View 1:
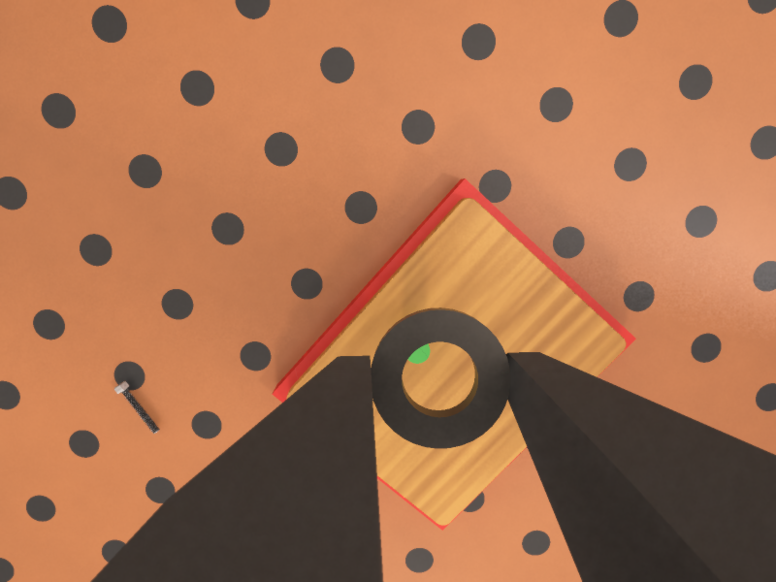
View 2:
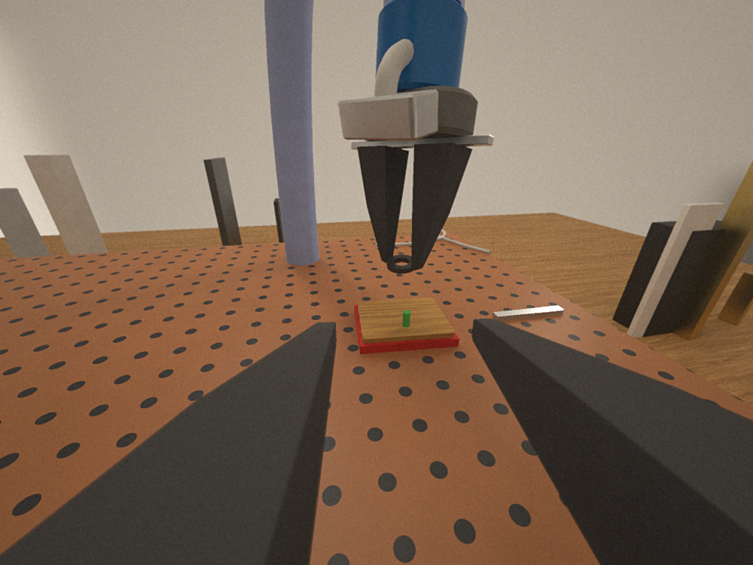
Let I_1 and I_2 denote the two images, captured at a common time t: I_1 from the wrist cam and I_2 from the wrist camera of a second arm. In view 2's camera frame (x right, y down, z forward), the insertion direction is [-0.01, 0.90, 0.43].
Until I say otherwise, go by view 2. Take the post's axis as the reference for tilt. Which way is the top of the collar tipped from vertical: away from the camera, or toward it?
toward
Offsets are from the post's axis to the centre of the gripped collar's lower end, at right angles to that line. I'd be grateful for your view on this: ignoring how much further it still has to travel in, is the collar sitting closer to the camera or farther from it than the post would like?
closer
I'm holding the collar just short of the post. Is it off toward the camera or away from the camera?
It's off toward the camera.
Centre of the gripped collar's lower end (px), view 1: (438, 374)
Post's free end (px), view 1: (417, 351)
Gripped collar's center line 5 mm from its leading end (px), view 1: (440, 379)
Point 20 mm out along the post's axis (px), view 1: (422, 373)
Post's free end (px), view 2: (406, 312)
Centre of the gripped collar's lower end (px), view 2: (401, 266)
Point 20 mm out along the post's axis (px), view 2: (407, 295)
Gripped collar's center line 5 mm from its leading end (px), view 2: (401, 261)
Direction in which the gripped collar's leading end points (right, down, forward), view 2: [0.05, 0.84, 0.55]
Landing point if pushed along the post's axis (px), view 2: (399, 316)
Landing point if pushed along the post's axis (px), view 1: (419, 312)
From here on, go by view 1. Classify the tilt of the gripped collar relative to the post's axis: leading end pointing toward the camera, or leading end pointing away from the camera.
Away
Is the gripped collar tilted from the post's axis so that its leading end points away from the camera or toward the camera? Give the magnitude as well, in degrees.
Away, 8 degrees
